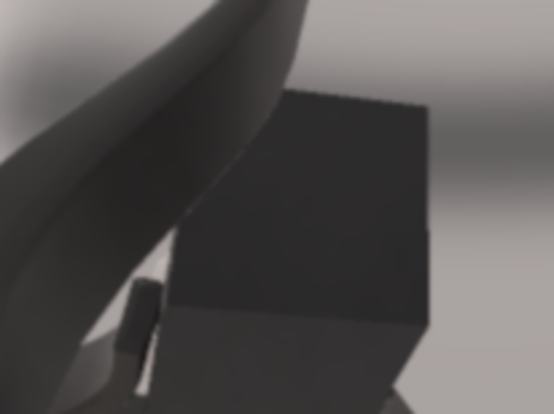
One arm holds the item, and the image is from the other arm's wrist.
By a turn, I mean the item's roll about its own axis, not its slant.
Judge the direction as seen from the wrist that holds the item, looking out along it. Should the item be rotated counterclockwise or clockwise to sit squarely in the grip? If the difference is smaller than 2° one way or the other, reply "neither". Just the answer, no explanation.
Counterclockwise

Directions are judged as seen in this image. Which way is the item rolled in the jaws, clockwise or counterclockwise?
Counterclockwise

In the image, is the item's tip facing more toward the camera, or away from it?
Toward
